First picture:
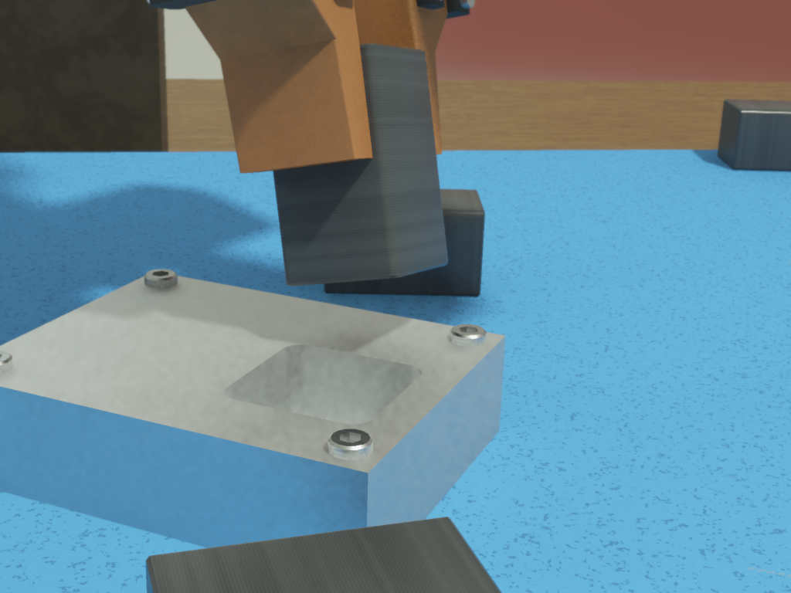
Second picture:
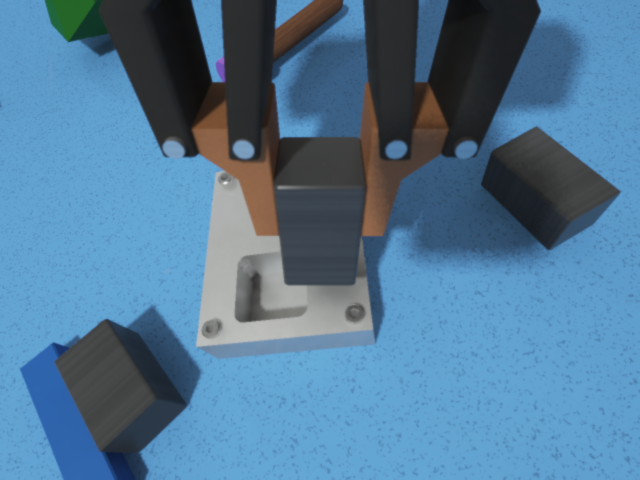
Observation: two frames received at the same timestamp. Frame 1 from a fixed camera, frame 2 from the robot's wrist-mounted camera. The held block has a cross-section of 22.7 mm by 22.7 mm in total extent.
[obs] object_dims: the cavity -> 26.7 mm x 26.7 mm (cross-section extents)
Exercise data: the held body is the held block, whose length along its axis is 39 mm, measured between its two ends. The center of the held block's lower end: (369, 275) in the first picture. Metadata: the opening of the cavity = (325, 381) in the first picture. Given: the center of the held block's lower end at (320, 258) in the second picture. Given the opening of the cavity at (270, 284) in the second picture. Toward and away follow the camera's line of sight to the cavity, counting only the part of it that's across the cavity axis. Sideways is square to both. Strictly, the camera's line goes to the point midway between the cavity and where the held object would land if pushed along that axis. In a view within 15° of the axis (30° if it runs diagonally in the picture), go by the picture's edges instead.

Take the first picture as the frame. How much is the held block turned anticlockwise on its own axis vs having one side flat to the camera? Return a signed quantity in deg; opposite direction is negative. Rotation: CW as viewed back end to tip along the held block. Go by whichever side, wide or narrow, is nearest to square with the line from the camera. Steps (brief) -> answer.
Across its tip, its midline runs from (317, 279) to (423, 271)
Square to the camera, that would run from (309, 282) to (428, 268)
So it's rolled about 28° clockwise
So: -28
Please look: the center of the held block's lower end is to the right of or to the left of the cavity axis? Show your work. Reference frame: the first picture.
Tip at (369, 275), cavity at (325, 381)
Gap along the axis ≈ 12.6 mm
Pushed straight in, it lands at (367, 340)
Its miss has a component of 41.5 px to the right
Scale that way ≈ 5.66 px/mm
Offset = 41.5 / 5.66 = 7.3 mm
So: right
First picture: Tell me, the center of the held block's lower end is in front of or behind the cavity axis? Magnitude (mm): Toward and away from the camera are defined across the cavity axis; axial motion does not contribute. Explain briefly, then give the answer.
The first picture: tip at (369, 275), cavity at (325, 381)
The second picture: tip at (320, 258), cavity at (270, 284)
Let g be the gap along the axis, d the offset away from the first picture's camera, and s the offset to the right in the first picture
s ≈ 7.3 mm
In the first picture it looks 19.2 mm out along the axis: 0.92 g + 0.4 d - 0.01 s = 19.2
In the second picture it looks 18.1 mm across the axis (right is positive): 0.99 d - 0.13 s = 18.1
Solving: g = 12.6 mm, d = 19.2 mm
So: behind, 19.2 mm
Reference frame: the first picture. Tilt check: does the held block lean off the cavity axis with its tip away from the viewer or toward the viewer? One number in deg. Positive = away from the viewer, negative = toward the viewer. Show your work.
If it were straight, the held block would be seen about 71° from end-on
It's seen about 86° from end-on
Its back end leans 86 - 71 = 15° away from the viewer, so its tip points toward the viewer
So: -15
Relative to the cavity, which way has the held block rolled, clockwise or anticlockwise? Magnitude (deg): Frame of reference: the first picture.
clockwise, 2°
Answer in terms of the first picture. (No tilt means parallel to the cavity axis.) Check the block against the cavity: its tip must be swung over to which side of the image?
Left
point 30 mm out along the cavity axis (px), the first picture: (327, 210)
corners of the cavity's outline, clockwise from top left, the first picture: (215, 395), (292, 341), (427, 368), (363, 427)
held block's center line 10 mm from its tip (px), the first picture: (362, 220)
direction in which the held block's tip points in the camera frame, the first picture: [0.11, 0.99, 0.08]
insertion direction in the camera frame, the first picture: [-0.03, 0.94, 0.33]
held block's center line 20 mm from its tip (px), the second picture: (320, 214)
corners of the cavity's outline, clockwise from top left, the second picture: (238, 256), (305, 248), (307, 315), (233, 323)
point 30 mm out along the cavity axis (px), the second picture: (243, 246)
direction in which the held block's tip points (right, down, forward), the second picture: [0.00, 0.69, 0.73]
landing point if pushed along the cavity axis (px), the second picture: (325, 274)
